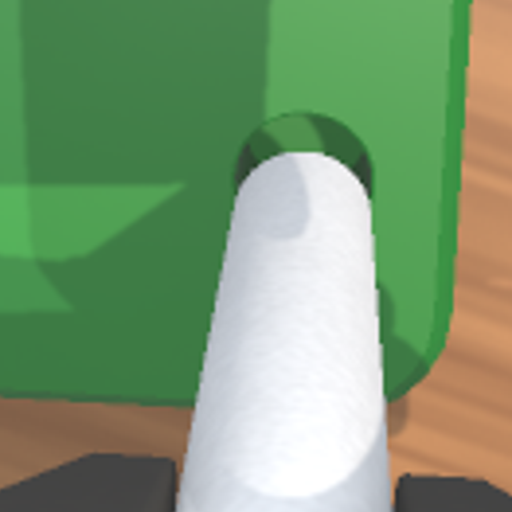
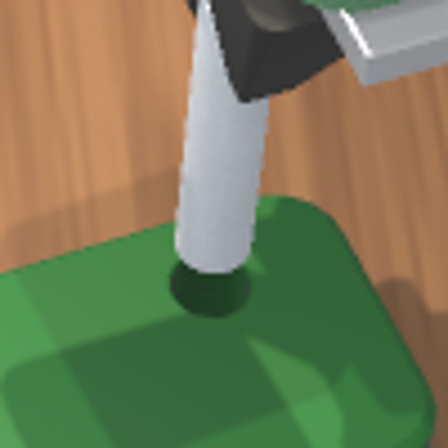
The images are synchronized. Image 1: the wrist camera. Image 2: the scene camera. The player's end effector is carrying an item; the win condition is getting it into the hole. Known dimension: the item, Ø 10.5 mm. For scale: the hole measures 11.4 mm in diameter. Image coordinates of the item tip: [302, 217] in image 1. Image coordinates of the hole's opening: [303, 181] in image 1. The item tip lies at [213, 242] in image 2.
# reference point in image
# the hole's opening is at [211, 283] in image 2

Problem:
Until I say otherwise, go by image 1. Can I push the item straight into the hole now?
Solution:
Yes. It's lined up and straight, so guide it straight in.
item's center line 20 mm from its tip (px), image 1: [295, 329]
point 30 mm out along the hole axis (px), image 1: [292, 338]
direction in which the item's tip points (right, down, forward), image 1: [0.05, -0.19, 0.98]
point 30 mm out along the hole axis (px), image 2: [226, 148]
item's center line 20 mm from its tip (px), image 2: [223, 151]
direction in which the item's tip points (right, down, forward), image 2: [-0.08, 0.61, 0.79]
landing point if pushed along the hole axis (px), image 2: [208, 283]
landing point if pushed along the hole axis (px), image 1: [304, 177]
